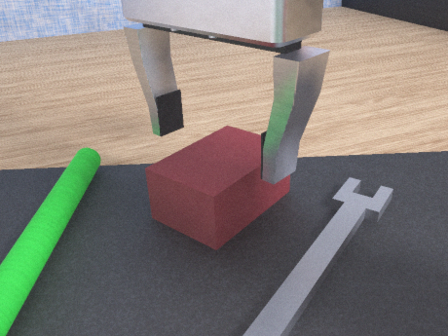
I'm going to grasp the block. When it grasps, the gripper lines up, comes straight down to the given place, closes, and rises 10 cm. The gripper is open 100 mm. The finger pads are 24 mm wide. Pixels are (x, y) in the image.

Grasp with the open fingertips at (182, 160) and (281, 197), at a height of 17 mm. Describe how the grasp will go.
It's held firmly, and lifts cleanly.
